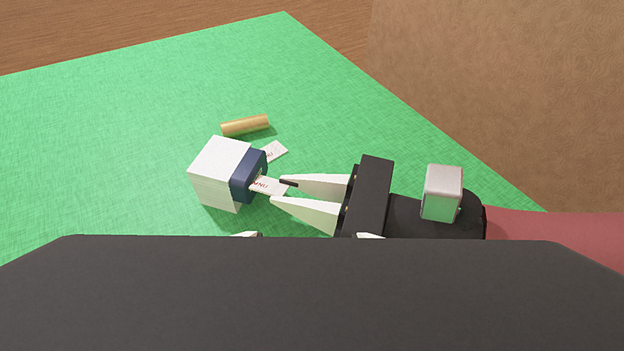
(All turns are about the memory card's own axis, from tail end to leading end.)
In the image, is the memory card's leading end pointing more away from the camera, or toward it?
Away

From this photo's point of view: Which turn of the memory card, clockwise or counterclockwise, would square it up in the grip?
Counterclockwise

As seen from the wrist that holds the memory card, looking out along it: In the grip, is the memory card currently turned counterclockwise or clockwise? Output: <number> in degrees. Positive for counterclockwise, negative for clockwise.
-19
